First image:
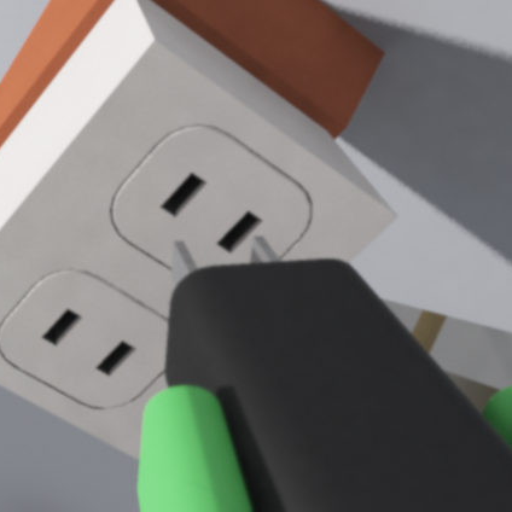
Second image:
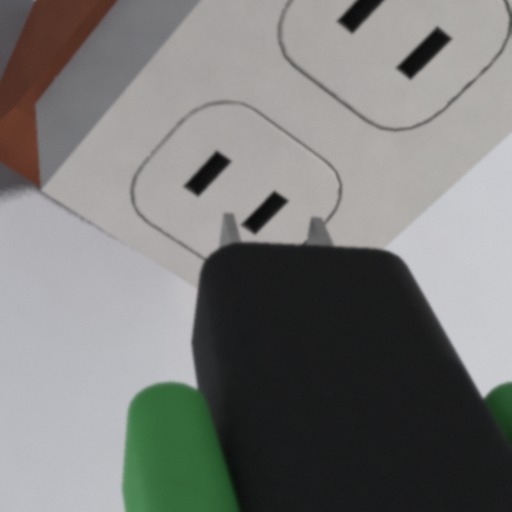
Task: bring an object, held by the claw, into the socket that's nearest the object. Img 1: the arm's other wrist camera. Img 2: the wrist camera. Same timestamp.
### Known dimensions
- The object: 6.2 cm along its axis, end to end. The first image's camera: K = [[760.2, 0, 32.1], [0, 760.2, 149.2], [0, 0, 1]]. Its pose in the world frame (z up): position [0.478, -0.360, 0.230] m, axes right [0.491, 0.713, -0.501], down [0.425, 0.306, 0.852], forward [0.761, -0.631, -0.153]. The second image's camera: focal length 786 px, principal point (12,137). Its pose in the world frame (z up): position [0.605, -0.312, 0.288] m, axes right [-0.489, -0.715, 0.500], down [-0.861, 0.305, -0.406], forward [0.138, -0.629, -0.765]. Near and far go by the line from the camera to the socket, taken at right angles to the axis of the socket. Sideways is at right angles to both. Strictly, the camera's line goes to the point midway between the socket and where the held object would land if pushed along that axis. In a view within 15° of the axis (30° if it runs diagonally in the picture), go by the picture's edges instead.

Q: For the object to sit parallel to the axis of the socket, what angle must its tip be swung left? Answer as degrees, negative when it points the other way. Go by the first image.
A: -6
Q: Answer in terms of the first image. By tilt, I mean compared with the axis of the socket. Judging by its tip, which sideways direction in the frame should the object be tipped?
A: Right
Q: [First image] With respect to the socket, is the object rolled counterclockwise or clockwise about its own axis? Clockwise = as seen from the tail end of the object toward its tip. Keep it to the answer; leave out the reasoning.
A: Counterclockwise
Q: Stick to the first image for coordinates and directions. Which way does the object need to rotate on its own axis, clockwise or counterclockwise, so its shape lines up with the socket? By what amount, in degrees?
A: Clockwise, 36°
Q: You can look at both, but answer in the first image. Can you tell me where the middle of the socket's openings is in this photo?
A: (211,213)
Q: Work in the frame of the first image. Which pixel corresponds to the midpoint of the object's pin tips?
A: (215,254)
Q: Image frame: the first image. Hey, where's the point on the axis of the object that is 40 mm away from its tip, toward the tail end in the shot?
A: (331,449)
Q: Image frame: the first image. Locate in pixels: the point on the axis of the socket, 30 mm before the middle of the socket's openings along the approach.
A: (258,327)
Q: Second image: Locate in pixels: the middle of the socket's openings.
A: (236,193)
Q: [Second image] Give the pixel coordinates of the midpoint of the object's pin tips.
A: (268,231)
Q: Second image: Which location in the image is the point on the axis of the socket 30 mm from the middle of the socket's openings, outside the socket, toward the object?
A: (294,309)
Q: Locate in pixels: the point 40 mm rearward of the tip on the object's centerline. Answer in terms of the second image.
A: (339,443)
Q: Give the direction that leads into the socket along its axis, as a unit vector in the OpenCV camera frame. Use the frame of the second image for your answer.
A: [0.00, -0.44, 0.90]
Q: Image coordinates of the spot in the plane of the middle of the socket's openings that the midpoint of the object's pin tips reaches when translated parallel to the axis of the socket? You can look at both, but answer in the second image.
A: (247,191)
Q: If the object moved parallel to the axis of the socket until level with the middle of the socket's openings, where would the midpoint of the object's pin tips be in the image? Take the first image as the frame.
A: (200,215)
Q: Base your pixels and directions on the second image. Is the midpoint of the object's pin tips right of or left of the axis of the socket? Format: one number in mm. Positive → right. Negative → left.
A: 1.8
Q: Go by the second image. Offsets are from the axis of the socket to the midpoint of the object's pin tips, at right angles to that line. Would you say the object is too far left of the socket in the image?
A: No
